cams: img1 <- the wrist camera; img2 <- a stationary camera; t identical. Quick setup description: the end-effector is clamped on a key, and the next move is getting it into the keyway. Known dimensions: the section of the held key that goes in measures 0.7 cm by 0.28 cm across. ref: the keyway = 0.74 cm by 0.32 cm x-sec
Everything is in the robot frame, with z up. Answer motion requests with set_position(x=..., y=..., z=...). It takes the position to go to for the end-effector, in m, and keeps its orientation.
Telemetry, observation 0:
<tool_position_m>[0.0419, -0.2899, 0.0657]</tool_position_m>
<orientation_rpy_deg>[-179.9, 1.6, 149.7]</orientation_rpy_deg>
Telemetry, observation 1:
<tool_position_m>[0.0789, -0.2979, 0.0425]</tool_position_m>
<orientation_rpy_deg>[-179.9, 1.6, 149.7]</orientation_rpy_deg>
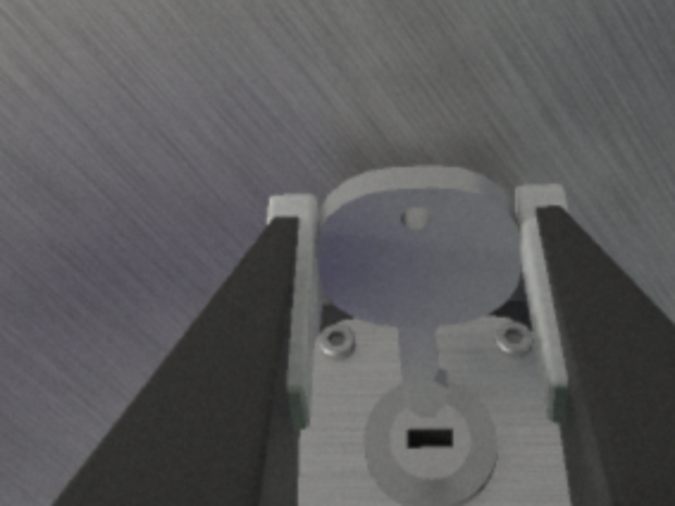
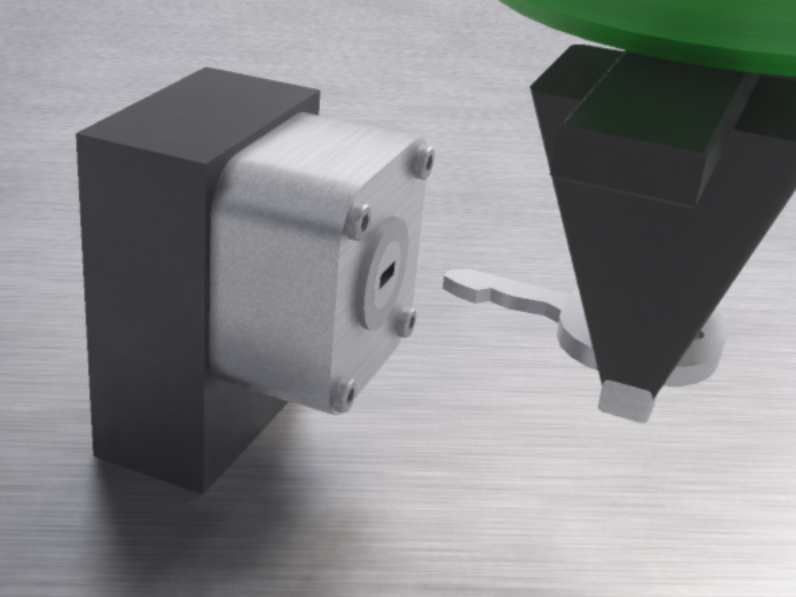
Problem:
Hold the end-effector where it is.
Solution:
set_position(x=0.0789, y=-0.2979, z=0.0425)
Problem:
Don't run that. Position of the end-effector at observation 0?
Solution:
[0.0419, -0.2899, 0.0657]
